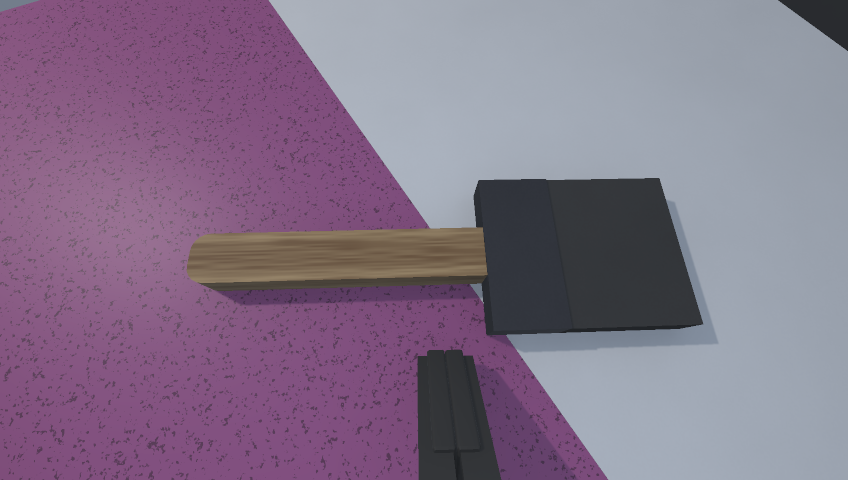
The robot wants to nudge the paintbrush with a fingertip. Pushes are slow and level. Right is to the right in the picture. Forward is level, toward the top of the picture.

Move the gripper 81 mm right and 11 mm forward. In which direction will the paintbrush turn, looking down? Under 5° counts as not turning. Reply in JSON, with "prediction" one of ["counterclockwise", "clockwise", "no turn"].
{"prediction": "no turn"}

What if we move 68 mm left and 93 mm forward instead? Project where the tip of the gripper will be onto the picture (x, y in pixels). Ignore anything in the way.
(278, 132)
